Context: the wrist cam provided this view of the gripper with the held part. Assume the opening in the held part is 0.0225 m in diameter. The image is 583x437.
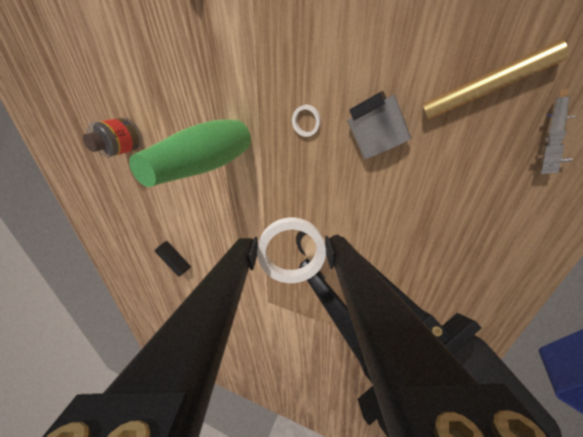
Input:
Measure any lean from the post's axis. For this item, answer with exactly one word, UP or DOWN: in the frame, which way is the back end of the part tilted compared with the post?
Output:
DOWN

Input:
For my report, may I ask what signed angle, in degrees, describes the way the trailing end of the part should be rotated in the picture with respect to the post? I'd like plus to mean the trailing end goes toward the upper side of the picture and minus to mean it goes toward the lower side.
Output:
+21°

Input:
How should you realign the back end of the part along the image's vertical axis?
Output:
Tilt it up

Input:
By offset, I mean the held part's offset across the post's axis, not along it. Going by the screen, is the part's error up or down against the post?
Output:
The error is up on the screen.

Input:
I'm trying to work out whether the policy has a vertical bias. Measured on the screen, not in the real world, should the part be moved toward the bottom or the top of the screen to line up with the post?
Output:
Bottom

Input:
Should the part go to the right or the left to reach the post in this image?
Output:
The right

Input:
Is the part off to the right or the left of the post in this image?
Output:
The left
